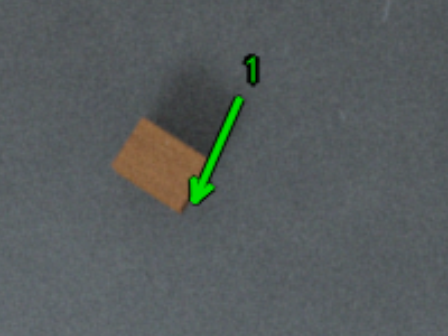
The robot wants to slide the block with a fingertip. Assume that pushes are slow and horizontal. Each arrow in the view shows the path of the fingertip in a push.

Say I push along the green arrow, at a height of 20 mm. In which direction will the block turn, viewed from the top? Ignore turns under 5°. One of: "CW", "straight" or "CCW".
CW
